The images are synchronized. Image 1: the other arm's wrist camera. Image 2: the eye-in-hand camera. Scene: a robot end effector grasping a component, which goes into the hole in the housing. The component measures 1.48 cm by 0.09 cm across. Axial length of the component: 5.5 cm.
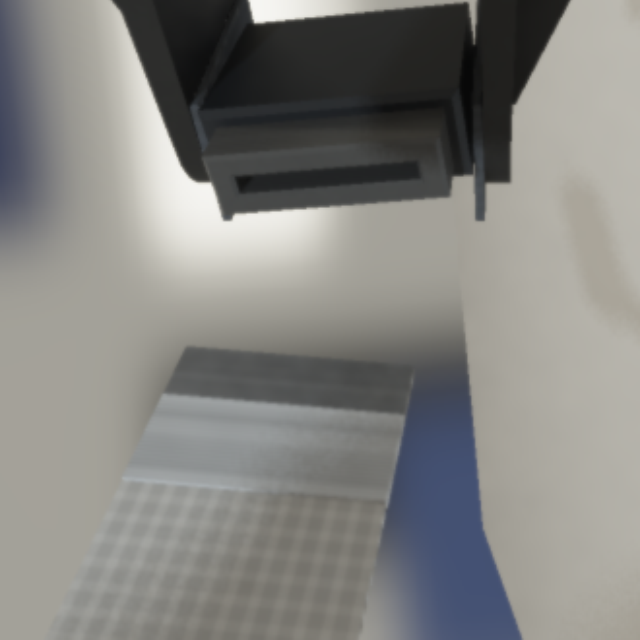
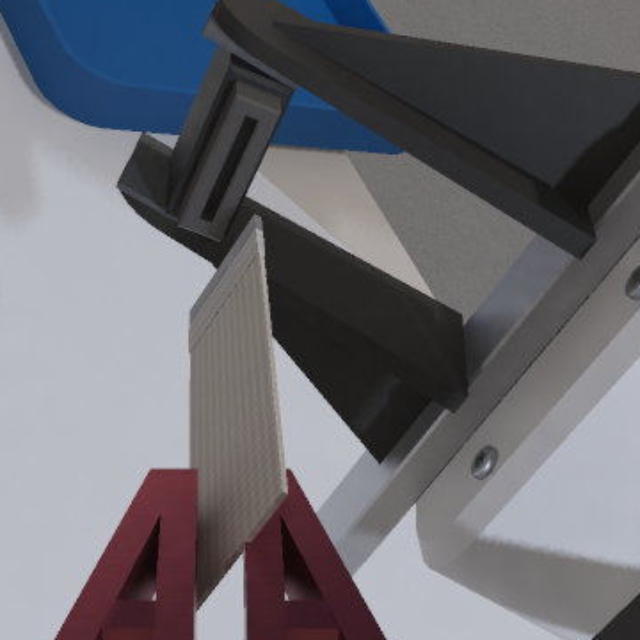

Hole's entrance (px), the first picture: (326, 179)
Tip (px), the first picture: (300, 360)
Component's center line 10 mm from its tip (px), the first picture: (254, 494)
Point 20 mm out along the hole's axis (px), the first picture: (273, 353)
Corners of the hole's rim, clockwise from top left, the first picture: (233, 178), (417, 163), (420, 180), (239, 196)
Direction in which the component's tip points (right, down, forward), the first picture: [0.07, -0.58, 0.81]
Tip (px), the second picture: (224, 265)
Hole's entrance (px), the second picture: (228, 171)
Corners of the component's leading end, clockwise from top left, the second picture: (254, 213), (261, 217), (195, 315), (189, 311)
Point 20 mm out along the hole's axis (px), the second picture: (228, 245)
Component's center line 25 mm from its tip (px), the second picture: (228, 373)
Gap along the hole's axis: 21.2 mm
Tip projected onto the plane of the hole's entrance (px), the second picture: (224, 186)
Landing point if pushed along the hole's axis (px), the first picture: (350, 174)

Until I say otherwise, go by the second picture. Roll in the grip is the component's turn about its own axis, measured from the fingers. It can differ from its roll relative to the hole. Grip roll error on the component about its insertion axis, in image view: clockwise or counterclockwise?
clockwise

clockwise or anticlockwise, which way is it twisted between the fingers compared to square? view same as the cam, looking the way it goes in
clockwise

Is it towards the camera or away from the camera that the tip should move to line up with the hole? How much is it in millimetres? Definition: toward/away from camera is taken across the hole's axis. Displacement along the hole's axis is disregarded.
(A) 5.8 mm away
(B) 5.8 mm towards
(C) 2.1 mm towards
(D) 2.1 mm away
C

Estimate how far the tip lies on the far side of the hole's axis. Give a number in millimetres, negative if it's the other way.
2.1

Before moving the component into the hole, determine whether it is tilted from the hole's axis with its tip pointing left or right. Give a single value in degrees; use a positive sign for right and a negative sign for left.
-1

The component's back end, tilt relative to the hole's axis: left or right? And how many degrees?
1 degree right

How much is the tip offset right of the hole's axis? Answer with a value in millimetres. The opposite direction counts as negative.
-0.5

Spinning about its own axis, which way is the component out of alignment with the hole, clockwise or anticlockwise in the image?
It's out clockwise.

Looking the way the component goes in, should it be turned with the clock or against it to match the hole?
Against it
